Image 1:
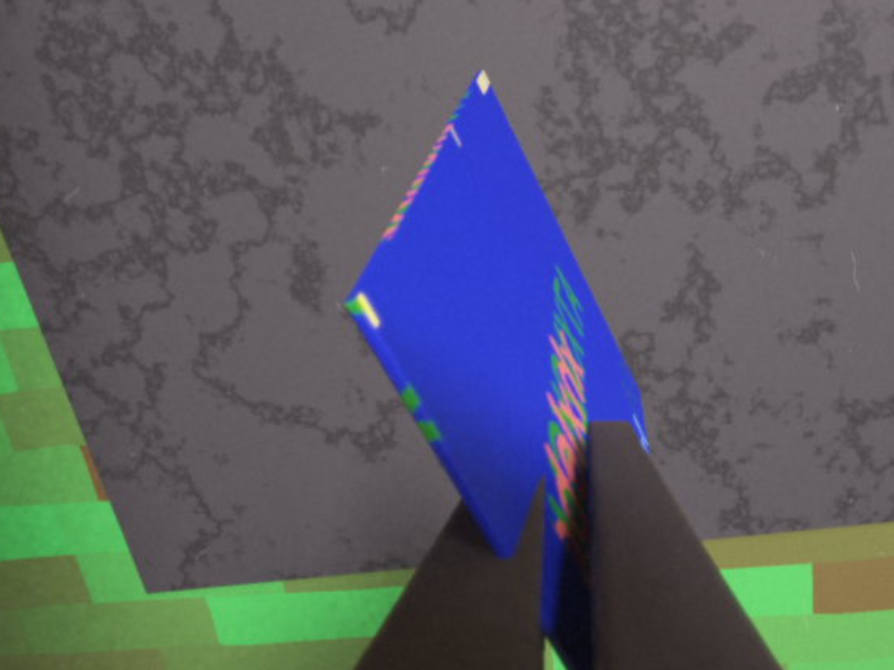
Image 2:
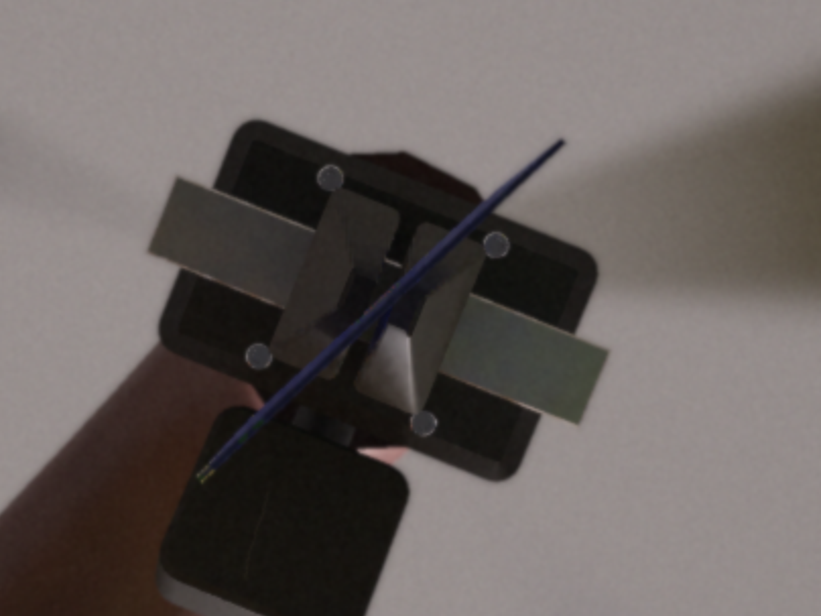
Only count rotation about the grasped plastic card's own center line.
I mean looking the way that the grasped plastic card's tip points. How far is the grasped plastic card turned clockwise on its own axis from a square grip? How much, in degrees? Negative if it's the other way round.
-25
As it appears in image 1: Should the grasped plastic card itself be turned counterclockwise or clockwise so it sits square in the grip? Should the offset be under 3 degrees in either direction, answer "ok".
Clockwise
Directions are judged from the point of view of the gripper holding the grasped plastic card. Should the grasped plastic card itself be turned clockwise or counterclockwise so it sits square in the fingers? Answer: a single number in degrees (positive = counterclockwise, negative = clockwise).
-25
